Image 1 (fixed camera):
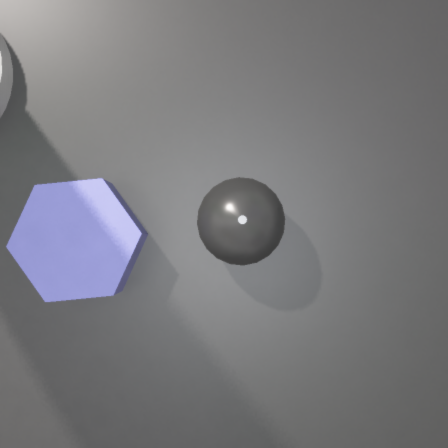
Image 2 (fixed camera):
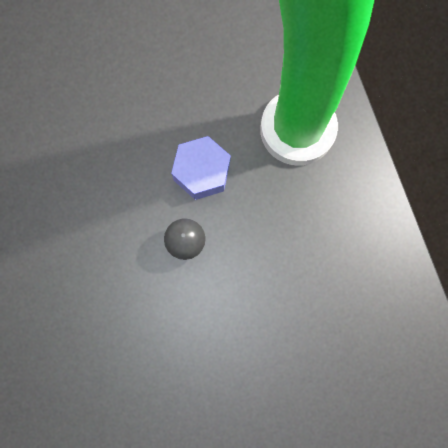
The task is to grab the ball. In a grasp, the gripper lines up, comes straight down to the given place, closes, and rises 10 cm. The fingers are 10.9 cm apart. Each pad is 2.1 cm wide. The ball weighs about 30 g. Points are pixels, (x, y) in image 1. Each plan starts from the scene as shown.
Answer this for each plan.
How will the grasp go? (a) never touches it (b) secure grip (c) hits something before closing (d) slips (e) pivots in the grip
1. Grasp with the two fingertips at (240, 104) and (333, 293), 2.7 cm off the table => d
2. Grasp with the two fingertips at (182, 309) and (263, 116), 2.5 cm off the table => b
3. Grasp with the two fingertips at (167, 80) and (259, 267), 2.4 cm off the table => b
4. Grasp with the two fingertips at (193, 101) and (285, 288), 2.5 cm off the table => b
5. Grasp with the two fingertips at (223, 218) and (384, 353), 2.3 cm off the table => c
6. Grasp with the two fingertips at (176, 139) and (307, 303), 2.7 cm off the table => b
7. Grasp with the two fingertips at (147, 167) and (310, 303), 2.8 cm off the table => b
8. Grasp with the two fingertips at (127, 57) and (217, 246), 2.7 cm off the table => c
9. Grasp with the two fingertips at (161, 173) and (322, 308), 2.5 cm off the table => b
